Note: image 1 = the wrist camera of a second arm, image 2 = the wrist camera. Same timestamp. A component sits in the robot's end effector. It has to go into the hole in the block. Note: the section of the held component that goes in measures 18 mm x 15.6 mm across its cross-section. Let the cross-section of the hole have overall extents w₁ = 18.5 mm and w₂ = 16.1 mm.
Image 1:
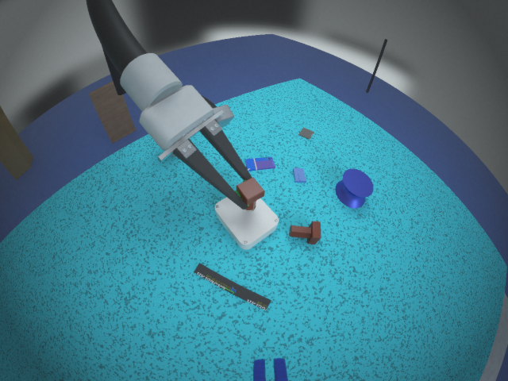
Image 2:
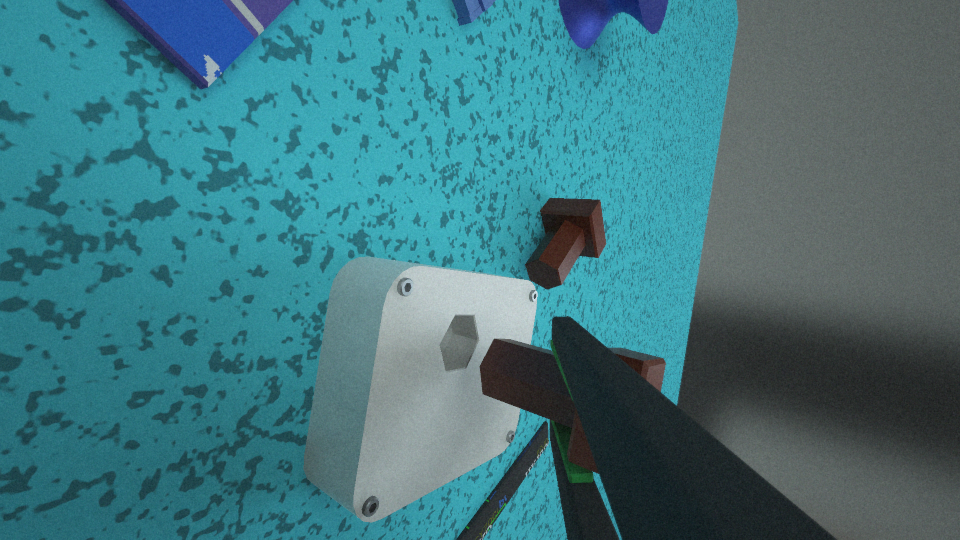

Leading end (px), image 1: [249, 205]
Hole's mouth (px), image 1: [249, 206]
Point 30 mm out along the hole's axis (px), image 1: [250, 194]
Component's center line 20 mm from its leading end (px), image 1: [249, 197]
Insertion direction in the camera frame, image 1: [-0.05, 0.57, 0.82]
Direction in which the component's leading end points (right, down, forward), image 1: [-0.06, 0.56, 0.83]
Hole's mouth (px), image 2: [460, 342]
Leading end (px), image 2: [495, 365]
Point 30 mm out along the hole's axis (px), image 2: [553, 370]
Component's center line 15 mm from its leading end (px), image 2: [543, 380]
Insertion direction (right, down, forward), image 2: [-0.81, -0.13, 0.57]
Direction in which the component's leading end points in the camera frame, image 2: [-0.82, -0.14, 0.55]
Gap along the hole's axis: 10.9 mm
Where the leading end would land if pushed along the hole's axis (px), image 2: [465, 355]
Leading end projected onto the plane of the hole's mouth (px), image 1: [248, 209]
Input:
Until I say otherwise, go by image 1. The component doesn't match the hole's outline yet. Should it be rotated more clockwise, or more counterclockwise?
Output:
It should be rotated more counterclockwise.
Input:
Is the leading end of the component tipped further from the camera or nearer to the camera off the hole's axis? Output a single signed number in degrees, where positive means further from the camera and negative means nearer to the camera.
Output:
+1
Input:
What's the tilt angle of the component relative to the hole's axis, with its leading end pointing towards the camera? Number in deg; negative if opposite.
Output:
-1
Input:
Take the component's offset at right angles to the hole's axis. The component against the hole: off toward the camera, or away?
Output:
toward the camera
